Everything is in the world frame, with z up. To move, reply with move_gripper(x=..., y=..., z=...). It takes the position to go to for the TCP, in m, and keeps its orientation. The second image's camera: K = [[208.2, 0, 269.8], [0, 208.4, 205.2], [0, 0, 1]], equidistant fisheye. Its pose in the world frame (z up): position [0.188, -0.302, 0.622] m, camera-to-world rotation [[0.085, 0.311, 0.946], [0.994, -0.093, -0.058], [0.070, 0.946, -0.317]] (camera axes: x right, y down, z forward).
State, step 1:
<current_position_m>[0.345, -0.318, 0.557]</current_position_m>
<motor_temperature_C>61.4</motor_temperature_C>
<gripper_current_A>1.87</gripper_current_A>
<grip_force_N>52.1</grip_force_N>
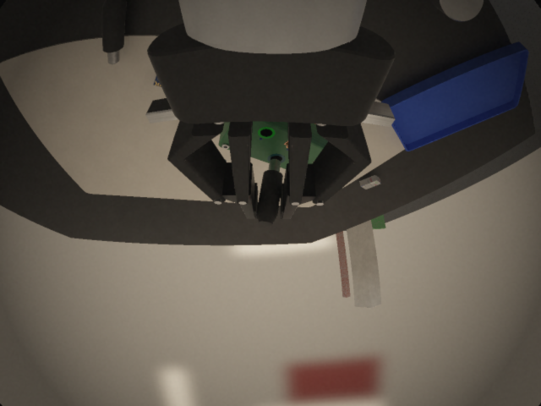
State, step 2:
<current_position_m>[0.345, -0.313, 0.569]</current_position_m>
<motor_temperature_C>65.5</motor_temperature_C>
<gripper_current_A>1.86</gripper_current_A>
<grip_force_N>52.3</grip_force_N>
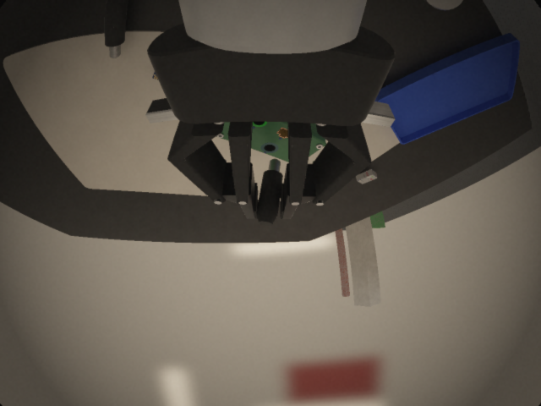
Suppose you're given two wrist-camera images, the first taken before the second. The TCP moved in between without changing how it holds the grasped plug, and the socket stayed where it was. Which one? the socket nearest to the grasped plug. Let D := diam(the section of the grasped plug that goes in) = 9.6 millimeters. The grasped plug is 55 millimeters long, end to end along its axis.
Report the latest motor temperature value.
65.5 C

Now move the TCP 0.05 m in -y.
move_gripper(x=0.345, y=-0.363, z=0.569)
